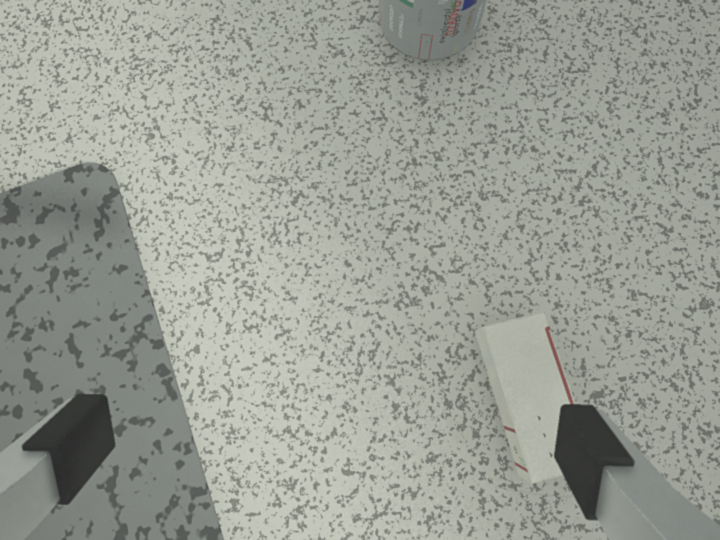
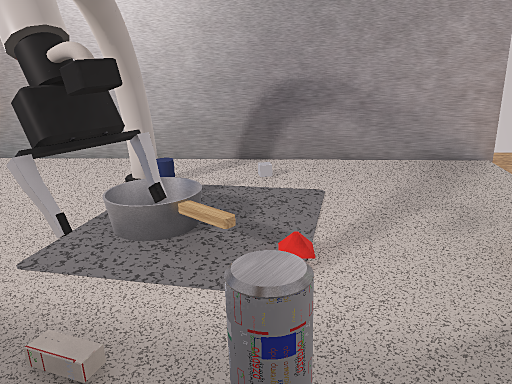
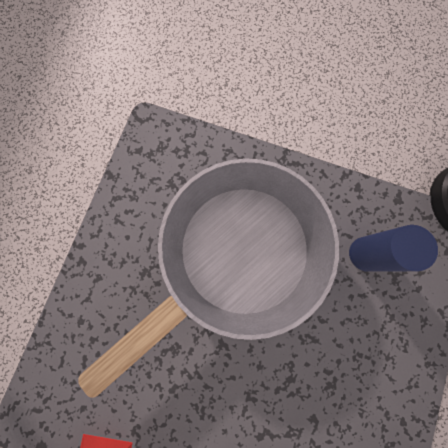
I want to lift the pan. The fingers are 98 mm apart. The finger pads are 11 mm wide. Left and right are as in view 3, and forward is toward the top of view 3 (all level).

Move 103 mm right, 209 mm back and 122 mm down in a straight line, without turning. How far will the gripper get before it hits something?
About 197 mm
